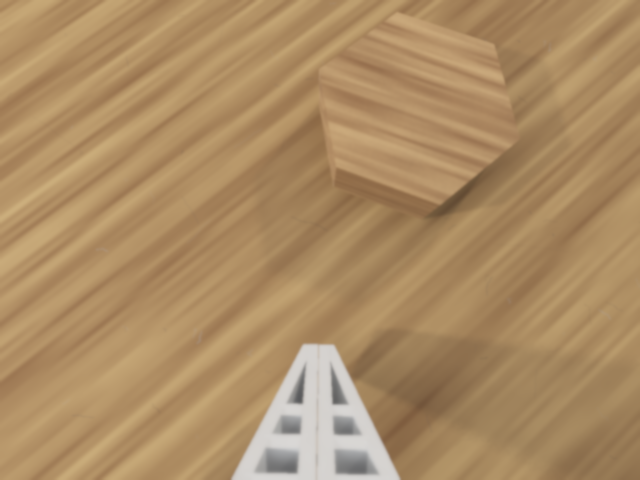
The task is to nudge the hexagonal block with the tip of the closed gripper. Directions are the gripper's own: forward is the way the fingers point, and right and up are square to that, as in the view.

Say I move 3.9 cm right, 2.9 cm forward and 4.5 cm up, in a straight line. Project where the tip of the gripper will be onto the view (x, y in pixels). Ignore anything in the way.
(440, 195)

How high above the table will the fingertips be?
0.8 cm

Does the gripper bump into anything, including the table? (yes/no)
yes
